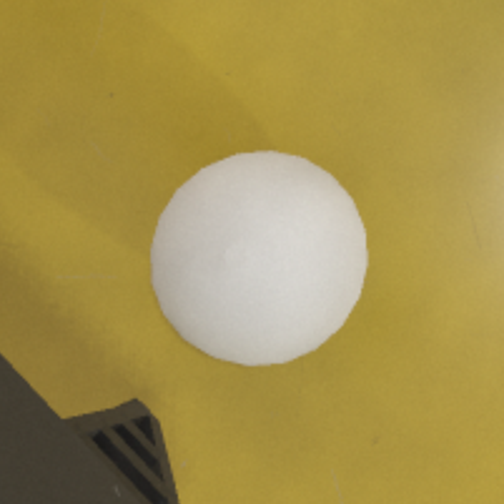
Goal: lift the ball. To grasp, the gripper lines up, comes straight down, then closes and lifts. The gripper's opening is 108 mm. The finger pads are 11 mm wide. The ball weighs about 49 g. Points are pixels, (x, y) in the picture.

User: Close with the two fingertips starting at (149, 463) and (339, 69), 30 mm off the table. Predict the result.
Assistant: It's held firmly, and lifts cleanly.
